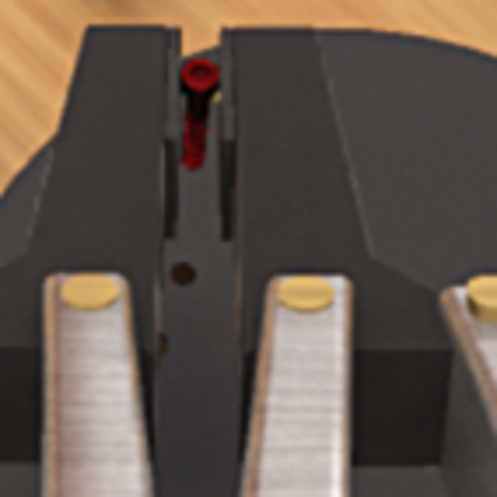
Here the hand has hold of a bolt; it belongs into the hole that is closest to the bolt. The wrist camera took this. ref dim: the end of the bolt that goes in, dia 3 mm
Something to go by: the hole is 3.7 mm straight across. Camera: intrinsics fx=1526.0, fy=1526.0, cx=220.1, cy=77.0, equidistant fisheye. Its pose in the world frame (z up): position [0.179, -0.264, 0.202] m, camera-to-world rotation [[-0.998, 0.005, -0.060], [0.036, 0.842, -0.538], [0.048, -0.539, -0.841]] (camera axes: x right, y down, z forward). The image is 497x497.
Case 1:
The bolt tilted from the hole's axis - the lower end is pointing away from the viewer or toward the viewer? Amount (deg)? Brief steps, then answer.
If it were straight, the bolt would be seen about 30° from end-on
It's seen about 30° from end-on
Its rear end leans 30 - 30 = 0°
=> 0°

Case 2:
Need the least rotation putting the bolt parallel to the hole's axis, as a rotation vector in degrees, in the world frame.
[0, 1, 0]

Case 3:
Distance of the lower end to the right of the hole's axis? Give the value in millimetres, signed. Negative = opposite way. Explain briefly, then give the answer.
Lower end at (192, 161), hole at (182, 274)
Gap along the axis ≈ 26.7 mm
Pushed straight in, it lands at (186, 256)
Its miss has a component of 2.7 px to the right
Scale that way ≈ 7.29 px/mm
Offset = 2.7 / 7.29 = 0.4 mm
=> 0.4

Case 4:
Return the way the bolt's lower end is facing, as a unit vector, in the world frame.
[0.01, 0.00, -1.00]

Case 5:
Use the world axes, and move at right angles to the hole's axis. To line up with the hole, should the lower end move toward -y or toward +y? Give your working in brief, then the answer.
Move to the right ≈ -0.4 mm, along [-1.00, 0.08, 0.00]
Move away from the viewer ≈ -2.7 mm, along [-0.08, -1.00, 0.00]
y: -0.4 × 0.08 + -2.7 × -1.0 = 2.7 mm
=> +y

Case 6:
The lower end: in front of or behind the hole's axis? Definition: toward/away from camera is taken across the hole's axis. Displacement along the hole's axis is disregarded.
behind

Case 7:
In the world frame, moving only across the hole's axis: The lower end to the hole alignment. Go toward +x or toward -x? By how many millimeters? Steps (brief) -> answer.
Move to the right ≈ -0.4 mm, along [-1.00, 0.08, 0.00]
Move away from the viewer ≈ -2.7 mm, along [-0.08, -1.00, 0.00]
x: -0.4 × -1.0 + -2.7 × -0.08 = 0.6 mm
=> +x, 0.6 mm

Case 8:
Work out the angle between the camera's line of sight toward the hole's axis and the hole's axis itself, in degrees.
25°
